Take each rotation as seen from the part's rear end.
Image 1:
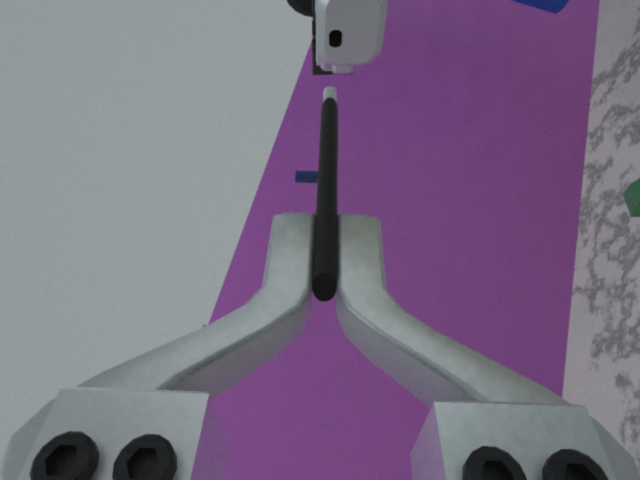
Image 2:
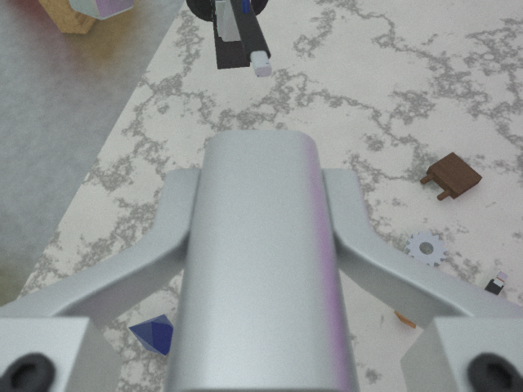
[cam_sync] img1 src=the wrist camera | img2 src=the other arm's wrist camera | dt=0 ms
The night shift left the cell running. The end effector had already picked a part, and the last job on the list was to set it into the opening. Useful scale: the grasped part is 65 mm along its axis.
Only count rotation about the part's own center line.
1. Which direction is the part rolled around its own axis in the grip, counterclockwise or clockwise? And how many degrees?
0 degrees
